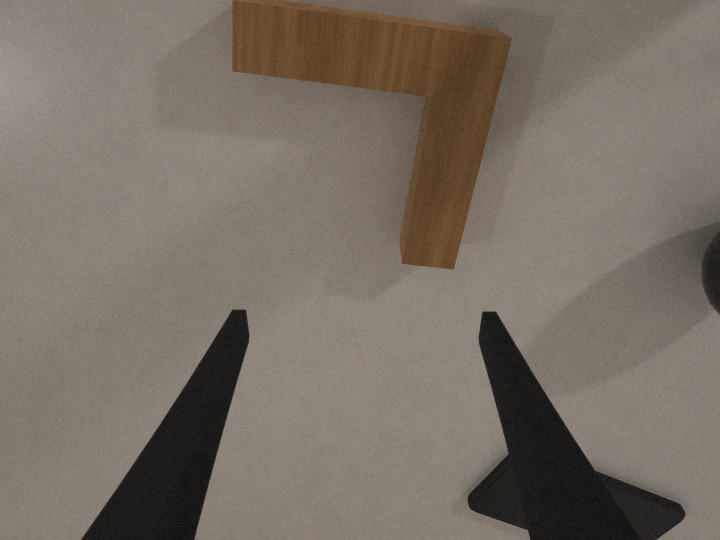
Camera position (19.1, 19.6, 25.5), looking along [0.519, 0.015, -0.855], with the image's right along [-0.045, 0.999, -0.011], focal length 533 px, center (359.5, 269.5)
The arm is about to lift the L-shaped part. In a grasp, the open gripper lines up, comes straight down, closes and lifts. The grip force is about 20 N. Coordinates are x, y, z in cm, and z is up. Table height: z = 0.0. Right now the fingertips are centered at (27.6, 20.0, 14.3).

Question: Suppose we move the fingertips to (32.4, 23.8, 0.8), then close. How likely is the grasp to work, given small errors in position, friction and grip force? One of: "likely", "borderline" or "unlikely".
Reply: likely

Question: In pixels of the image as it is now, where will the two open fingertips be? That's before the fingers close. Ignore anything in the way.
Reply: (375, 243) and (491, 244)

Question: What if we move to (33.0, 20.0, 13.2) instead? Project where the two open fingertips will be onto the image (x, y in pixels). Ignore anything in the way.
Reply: (264, 432) and (448, 433)

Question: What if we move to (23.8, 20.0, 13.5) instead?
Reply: (243, 177) and (500, 178)
